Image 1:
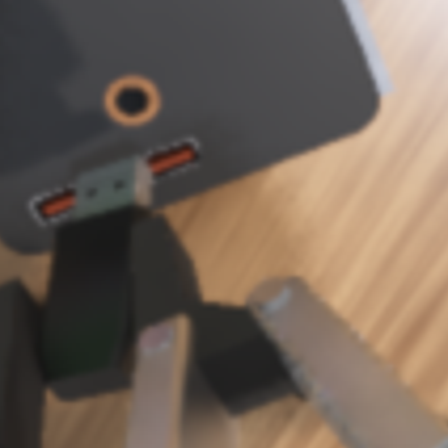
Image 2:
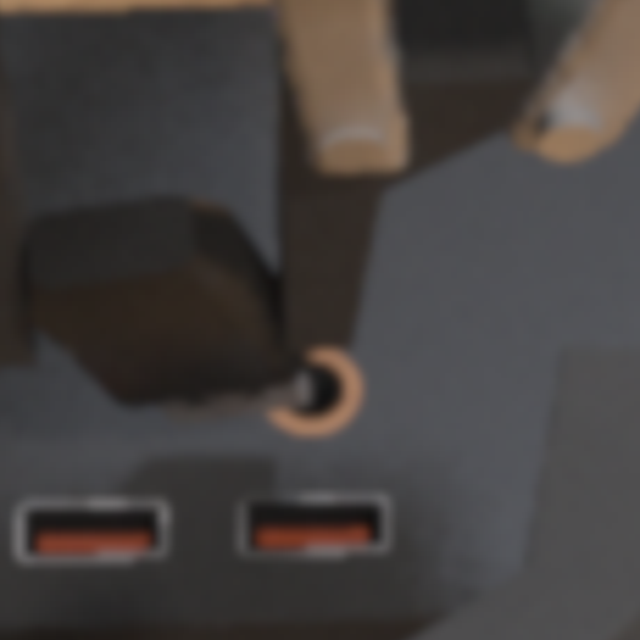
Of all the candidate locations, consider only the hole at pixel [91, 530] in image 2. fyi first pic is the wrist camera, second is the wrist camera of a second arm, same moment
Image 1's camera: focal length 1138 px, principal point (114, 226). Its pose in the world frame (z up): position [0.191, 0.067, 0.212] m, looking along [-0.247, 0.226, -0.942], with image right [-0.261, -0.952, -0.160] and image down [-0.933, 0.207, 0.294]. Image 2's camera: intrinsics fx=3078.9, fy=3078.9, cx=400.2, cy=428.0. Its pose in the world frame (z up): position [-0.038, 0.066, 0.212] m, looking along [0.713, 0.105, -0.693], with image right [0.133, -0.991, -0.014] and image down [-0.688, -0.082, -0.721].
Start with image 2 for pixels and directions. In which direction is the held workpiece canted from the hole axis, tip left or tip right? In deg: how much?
right, 12°
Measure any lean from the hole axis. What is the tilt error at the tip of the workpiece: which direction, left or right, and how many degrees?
Right, 12°
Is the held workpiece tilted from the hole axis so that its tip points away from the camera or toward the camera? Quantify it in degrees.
away, 11°
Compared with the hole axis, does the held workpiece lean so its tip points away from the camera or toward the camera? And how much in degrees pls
away, 11°
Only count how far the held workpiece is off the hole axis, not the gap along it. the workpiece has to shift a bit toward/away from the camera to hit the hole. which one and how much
toward, 5 mm
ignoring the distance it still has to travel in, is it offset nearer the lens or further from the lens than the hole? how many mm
further from the lens, 5 mm
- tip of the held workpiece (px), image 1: (115, 172)
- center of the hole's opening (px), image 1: (66, 200)
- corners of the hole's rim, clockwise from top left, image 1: (30, 202), (90, 178), (102, 199), (42, 222)
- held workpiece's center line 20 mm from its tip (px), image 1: (103, 265)
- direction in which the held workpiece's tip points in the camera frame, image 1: [0.09, -0.76, 0.64]
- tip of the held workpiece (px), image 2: (240, 391)
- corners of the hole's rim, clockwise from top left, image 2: (22, 507), (161, 504), (161, 553), (20, 557)
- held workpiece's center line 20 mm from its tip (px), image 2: (183, 326)
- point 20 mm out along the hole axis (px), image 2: (68, 425)
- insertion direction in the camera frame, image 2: [0.01, 0.46, 0.89]
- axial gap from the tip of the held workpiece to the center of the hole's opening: 11 mm
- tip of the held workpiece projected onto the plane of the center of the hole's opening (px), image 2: (246, 450)
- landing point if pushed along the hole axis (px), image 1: (116, 140)
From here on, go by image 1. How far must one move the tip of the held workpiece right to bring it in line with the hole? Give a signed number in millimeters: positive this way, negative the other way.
-8
